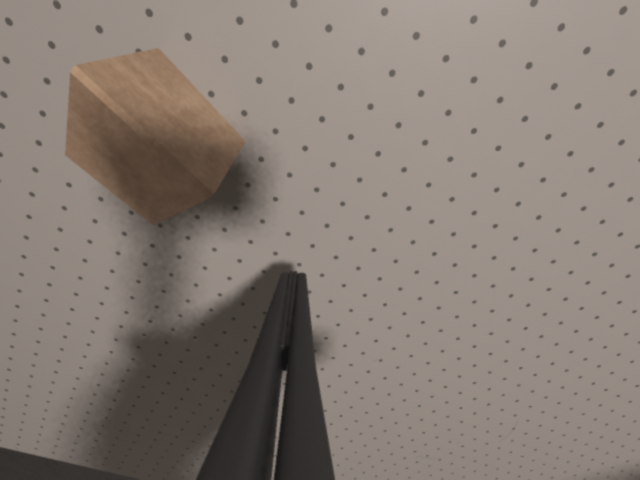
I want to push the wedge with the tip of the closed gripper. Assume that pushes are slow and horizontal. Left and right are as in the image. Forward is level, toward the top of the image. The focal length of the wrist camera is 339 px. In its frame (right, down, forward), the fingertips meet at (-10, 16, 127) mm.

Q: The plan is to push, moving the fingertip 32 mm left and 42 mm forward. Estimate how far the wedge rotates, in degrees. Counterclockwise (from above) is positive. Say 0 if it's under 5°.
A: 0

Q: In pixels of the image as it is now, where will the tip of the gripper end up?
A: (184, 178)

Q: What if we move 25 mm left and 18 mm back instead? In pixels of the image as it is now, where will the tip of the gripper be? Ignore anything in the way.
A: (235, 316)

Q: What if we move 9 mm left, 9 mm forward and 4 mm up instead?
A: (267, 270)

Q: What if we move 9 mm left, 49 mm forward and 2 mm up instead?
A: (256, 159)
